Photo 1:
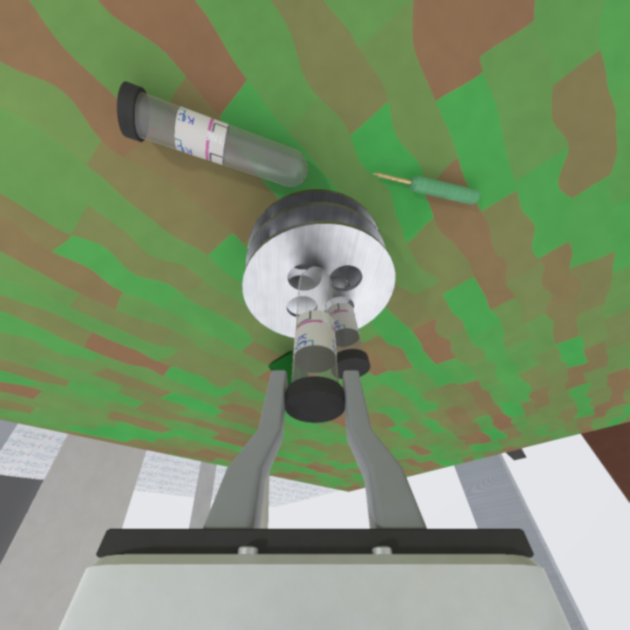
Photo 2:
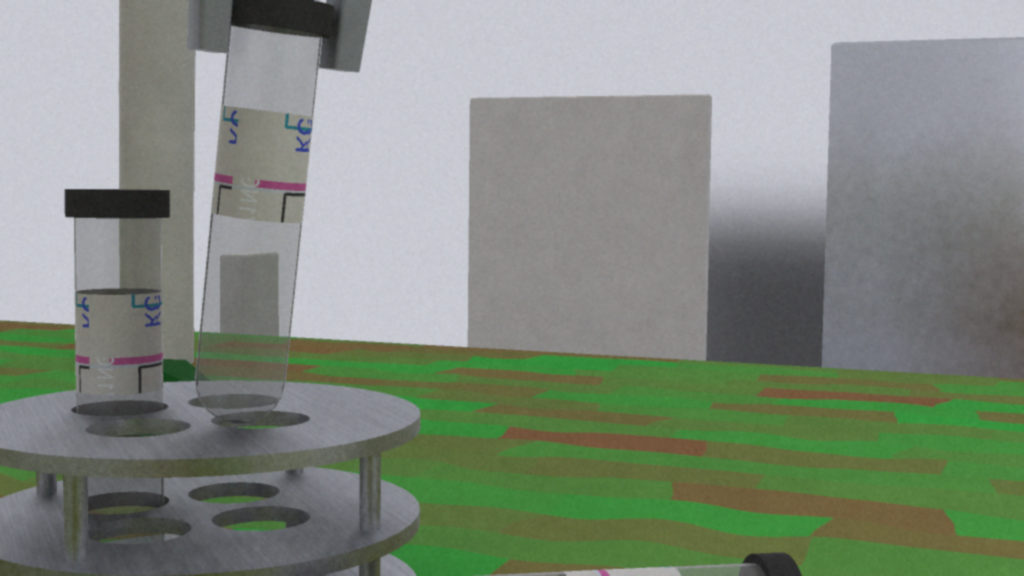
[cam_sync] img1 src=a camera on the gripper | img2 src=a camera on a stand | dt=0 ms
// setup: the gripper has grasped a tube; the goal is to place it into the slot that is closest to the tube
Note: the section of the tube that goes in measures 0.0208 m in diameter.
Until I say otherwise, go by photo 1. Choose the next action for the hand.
Tilt the tube's tail end 4.0 degrees to the right and 5.4 degrees further from the camera, pivoting on its leading end. Move the tube 7 mm to the left and 2 mm further from the camera. Then slide it straight in.
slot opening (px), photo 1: [304, 277]
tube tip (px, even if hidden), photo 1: [315, 274]
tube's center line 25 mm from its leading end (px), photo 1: [315, 297]
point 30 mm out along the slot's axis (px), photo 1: [307, 309]
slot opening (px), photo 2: [260, 419]
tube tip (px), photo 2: [236, 422]
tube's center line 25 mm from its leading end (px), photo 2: [246, 317]
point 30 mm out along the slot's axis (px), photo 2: [260, 294]
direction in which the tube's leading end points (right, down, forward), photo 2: [-0.12, 0.99, 0.11]
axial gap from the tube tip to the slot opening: 0 mm
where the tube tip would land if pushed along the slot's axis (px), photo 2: [236, 423]
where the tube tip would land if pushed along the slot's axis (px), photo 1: [314, 273]
